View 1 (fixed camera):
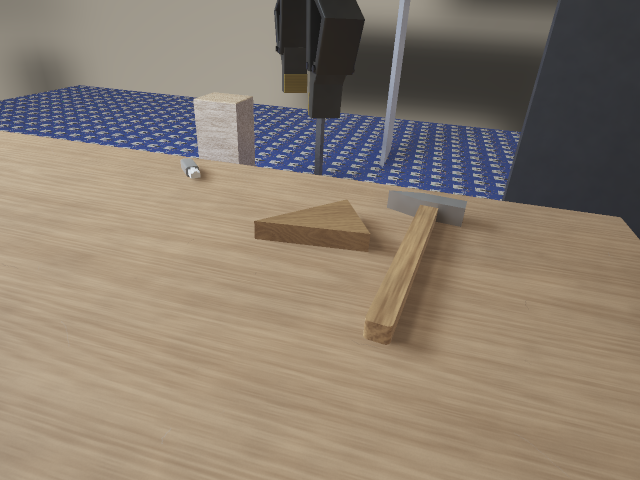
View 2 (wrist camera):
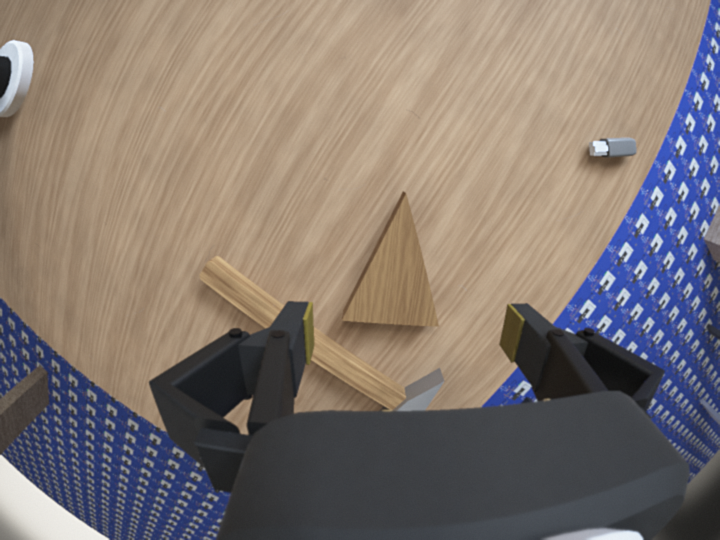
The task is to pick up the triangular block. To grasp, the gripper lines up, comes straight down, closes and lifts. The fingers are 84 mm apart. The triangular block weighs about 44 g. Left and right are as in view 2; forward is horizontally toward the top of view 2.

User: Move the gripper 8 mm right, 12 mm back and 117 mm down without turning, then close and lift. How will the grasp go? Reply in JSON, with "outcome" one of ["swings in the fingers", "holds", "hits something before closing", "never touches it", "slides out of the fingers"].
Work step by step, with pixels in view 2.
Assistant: Open fingertips: (345, 266) and (453, 268)
Their height above the table: 9 mm
Way in: clear.
The fingers overlap it by 10 mm from their tips.
Width at the pads: 51 mm
Once gripped, the pads press on it about 20° from head-on.
Weight: about 44 g
Center of mass: (395, 279), 9 mm horizontally from the middle of where it's gripped
The pads can hold that.
Answer: {"outcome": "holds"}

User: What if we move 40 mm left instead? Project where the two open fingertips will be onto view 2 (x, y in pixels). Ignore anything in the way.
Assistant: (226, 321) and (416, 327)

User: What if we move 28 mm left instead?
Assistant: (251, 322) and (443, 326)
